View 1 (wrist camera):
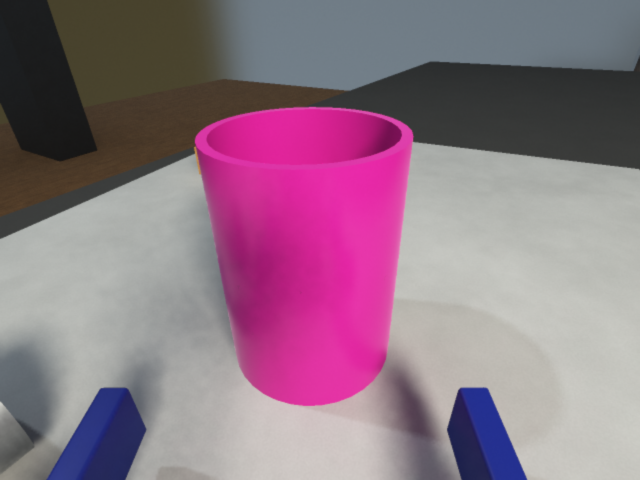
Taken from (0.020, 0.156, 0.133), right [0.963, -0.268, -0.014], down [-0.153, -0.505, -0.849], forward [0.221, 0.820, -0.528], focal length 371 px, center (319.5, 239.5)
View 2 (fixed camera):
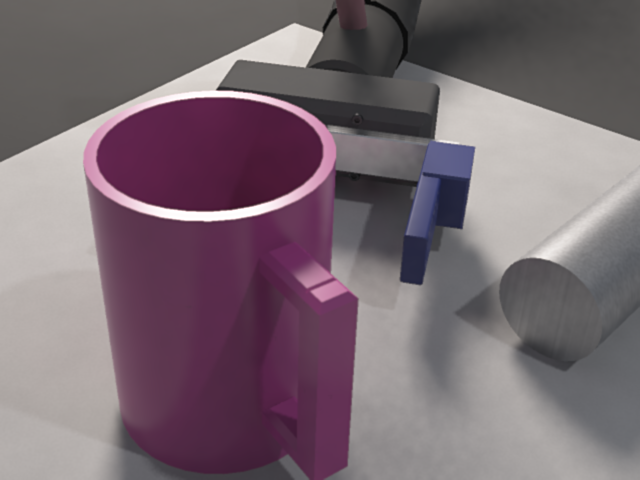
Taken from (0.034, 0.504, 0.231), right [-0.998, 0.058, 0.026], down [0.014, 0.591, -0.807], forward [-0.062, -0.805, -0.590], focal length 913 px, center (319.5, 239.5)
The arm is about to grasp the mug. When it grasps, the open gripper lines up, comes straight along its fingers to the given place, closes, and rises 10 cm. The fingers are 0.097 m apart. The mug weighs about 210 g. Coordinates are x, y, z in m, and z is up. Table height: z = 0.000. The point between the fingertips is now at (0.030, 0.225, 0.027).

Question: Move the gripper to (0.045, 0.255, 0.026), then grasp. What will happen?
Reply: It slips out as the fingers close.

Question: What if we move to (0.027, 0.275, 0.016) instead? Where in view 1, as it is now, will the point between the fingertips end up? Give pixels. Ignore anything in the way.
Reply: (263, 325)

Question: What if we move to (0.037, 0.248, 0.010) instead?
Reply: (300, 380)
